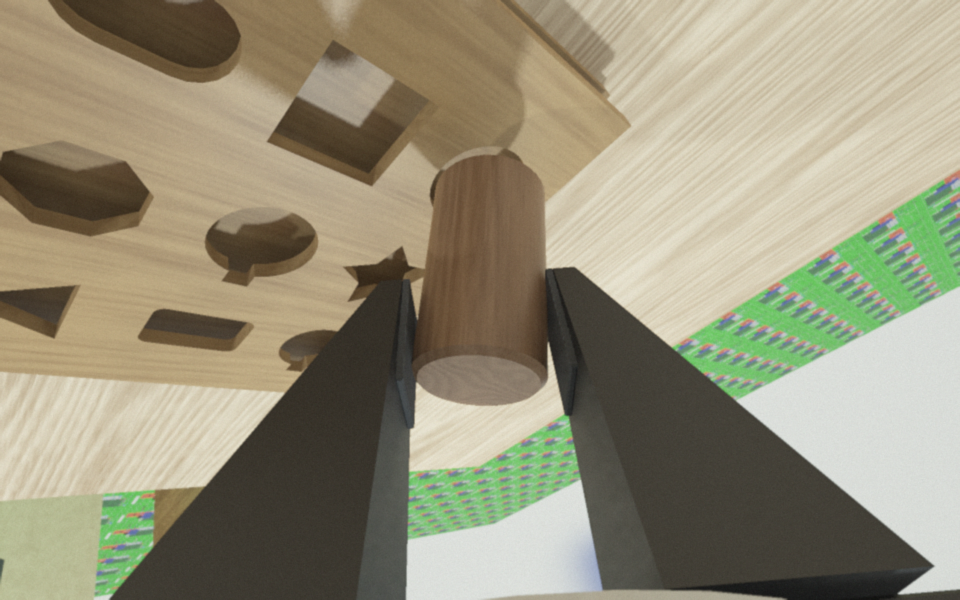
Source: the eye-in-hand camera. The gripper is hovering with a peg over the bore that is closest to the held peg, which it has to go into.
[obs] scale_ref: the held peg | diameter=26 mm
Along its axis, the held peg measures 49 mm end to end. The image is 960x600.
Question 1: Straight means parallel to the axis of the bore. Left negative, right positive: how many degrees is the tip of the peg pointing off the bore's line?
19°

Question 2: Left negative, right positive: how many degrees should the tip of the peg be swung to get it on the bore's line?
-19°

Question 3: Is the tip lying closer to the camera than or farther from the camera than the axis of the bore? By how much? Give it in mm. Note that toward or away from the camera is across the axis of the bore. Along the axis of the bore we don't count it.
10.9 mm closer

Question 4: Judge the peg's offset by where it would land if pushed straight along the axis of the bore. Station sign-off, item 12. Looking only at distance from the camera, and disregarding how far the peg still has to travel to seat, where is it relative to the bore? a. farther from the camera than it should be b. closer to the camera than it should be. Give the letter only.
b

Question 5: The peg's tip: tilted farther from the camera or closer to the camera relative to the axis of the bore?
Farther

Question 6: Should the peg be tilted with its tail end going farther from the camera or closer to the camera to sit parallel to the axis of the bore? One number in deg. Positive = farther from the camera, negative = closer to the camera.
+6
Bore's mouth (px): (478, 187)
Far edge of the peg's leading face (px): (501, 224)
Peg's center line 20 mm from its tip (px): (486, 259)
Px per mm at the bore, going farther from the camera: 2.5
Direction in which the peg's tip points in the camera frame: [0.06, -0.84, 0.54]
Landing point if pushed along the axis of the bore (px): (474, 156)
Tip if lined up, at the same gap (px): (493, 222)
